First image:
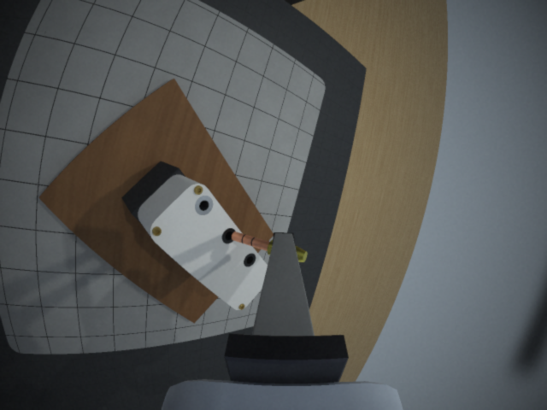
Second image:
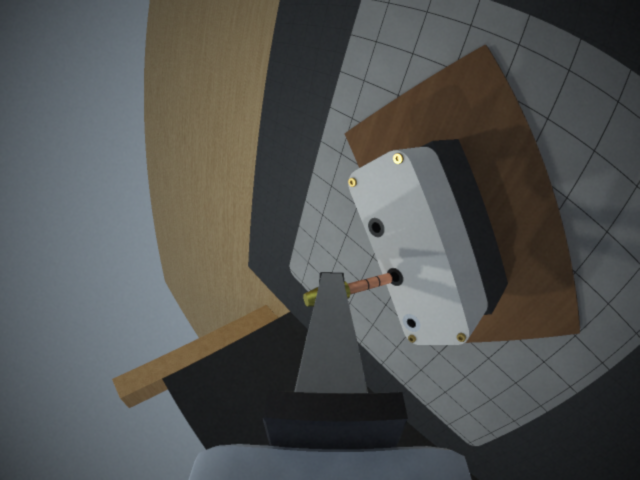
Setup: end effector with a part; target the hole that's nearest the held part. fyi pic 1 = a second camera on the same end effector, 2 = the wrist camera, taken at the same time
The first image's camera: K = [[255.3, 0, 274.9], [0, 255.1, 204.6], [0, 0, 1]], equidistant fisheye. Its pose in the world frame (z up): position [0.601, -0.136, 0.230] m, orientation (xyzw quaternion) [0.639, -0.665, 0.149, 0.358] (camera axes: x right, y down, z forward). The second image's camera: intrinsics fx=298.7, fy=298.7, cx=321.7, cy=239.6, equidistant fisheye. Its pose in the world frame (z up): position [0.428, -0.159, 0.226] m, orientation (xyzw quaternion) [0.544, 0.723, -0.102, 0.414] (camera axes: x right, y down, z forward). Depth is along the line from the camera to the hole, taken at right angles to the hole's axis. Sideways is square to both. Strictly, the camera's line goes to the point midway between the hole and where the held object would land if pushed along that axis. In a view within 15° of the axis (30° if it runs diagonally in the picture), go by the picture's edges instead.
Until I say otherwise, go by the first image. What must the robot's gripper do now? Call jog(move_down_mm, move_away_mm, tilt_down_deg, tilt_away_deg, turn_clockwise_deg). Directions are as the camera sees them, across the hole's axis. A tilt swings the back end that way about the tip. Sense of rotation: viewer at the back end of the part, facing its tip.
jog(1.8, -1.2, 13, -15, 0)
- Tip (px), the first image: [233, 235]
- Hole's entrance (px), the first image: [229, 235]
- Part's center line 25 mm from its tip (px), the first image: [264, 245]
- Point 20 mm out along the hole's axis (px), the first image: [245, 246]
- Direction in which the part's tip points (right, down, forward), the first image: [-0.88, -0.19, 0.44]
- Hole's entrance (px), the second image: [395, 277]
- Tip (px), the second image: [389, 277]
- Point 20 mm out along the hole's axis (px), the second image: [375, 291]
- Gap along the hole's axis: 2.3 mm
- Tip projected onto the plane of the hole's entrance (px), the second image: [391, 276]
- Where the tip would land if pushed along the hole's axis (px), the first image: [231, 234]
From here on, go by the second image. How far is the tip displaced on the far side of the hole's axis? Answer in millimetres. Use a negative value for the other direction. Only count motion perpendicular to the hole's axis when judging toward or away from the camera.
1.7
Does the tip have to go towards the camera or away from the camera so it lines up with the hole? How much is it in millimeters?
1.7 mm towards
